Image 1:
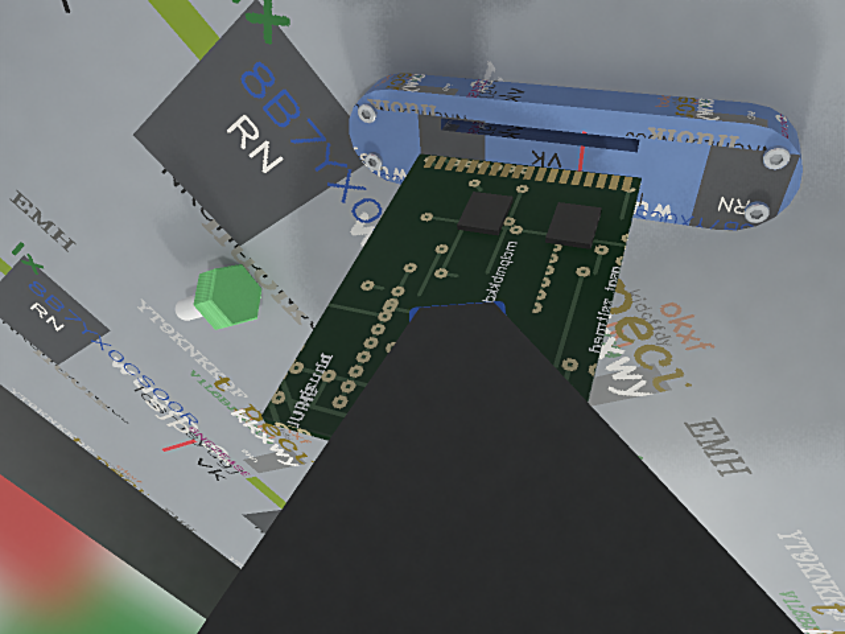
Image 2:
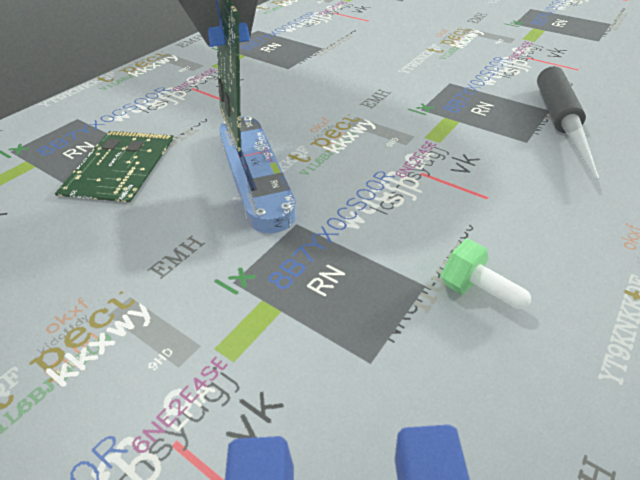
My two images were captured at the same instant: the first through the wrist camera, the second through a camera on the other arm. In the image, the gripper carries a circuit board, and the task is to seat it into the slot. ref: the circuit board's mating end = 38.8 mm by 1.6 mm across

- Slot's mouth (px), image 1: (535,134)
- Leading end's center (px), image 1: (524,168)
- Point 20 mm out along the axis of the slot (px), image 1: (509,186)
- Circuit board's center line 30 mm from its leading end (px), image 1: (471,292)
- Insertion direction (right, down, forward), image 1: [0.35, -0.66, 0.67]
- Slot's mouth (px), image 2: (245,166)
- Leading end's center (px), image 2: (230,129)
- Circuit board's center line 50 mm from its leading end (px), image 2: (225,17)
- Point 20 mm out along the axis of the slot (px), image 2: (240,131)
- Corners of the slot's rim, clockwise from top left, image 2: (235,146), (240,145), (257,190), (251,191)
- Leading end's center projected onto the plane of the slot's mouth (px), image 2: (236,165)
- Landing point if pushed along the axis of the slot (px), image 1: (549,115)
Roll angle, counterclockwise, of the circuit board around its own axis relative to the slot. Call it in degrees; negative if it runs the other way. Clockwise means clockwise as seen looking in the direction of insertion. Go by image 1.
1.7
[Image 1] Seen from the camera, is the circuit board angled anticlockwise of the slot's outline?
Yes
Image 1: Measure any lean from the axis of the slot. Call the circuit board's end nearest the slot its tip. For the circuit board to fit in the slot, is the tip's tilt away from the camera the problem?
No
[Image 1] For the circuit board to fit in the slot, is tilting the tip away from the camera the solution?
Yes
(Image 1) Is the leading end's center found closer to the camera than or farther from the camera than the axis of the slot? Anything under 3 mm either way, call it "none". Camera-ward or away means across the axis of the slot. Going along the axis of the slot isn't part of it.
Closer
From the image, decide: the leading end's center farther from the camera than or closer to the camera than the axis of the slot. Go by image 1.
Closer
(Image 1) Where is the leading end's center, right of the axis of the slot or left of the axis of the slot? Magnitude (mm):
Right, 1.0 mm
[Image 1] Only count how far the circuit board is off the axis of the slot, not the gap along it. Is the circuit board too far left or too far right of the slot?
right
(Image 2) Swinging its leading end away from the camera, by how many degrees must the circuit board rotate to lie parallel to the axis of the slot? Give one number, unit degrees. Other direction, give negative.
0.0
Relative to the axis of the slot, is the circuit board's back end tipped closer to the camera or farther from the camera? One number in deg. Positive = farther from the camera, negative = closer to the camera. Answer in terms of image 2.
0.0
